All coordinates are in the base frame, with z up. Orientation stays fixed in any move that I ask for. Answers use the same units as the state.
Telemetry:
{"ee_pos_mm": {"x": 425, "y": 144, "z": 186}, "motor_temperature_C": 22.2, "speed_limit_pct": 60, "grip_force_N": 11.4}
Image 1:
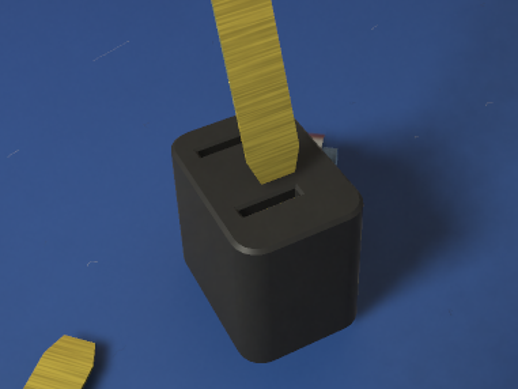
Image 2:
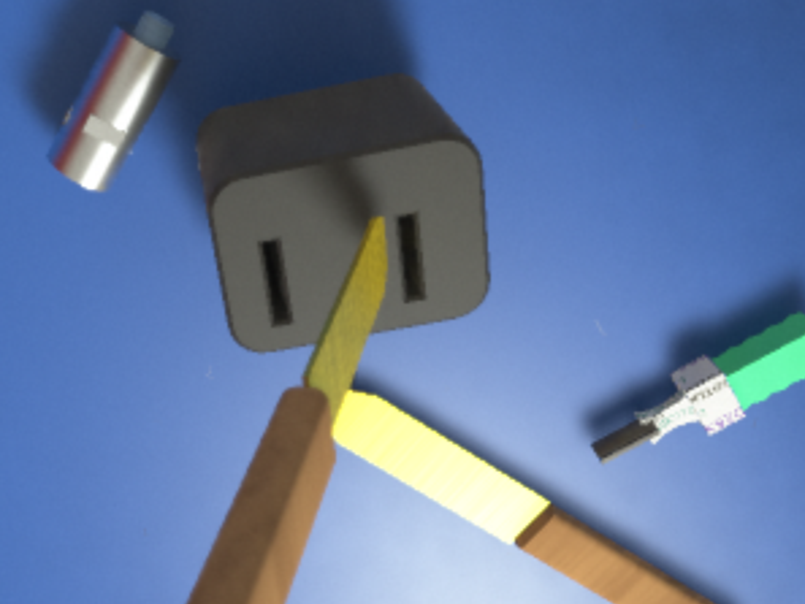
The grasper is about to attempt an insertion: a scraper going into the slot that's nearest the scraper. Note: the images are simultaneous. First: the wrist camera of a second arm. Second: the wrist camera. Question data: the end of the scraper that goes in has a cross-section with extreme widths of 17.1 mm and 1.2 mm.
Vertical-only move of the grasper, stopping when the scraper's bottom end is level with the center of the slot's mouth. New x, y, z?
{"x": 425, "y": 144, "z": 184}
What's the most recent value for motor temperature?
22.2 C
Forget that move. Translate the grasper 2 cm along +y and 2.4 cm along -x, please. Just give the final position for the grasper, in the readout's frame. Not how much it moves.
{"x": 401, "y": 164, "z": 186}
